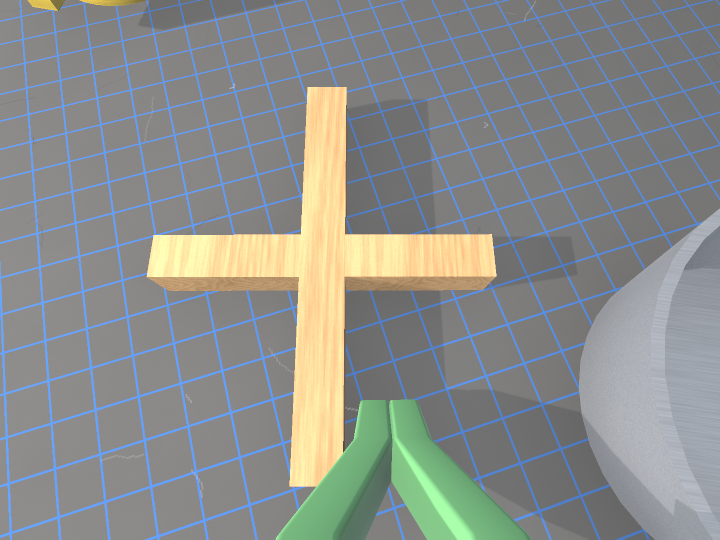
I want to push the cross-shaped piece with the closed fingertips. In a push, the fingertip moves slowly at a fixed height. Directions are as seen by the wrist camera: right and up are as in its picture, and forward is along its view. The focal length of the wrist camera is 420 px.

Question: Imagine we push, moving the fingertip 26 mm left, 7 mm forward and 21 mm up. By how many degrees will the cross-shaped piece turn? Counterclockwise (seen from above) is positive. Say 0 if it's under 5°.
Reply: -17

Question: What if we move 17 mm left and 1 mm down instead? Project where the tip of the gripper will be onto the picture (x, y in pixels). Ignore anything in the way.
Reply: (338, 424)
